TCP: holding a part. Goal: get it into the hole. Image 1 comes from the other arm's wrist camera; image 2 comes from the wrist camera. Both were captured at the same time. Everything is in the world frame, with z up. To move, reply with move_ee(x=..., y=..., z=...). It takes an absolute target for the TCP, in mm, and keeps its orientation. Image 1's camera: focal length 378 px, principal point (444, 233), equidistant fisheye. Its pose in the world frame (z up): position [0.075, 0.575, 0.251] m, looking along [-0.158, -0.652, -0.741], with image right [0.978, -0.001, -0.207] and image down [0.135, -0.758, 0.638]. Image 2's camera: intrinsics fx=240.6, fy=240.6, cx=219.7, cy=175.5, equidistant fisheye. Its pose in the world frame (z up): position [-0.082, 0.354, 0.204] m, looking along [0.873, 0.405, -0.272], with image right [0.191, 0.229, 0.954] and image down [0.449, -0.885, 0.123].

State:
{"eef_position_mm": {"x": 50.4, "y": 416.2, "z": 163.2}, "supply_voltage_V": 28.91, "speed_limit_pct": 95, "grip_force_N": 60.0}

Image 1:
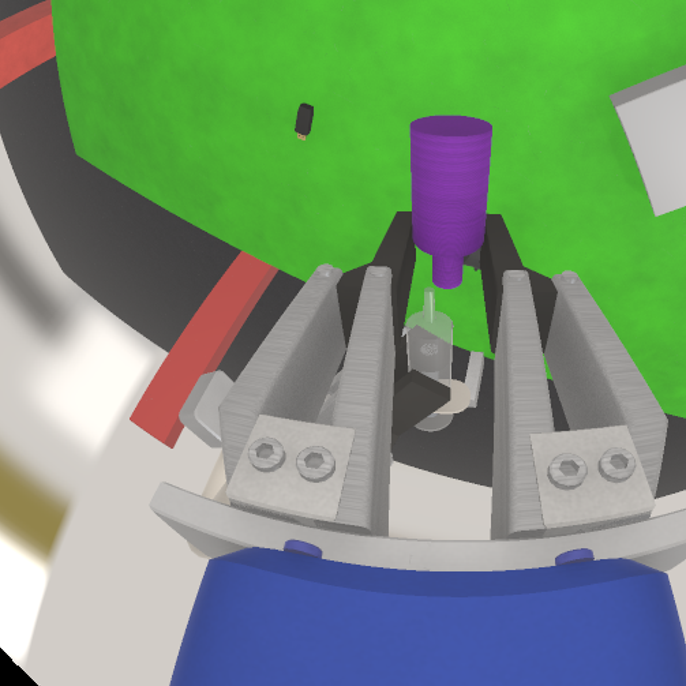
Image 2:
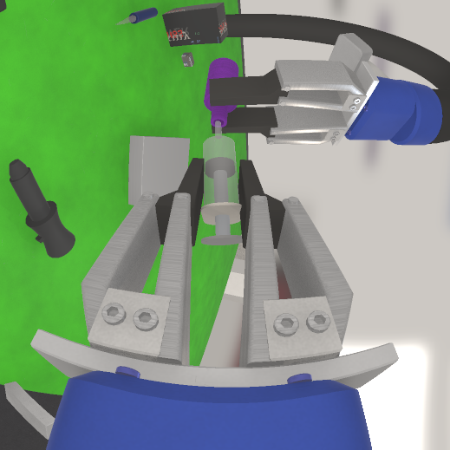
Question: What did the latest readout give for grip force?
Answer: 60.0 N

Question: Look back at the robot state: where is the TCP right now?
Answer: {"x": 50.4, "y": 416.2, "z": 163.2}

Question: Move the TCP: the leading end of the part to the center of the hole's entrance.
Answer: move_ee(x=57.5, y=421.9, z=160.9)
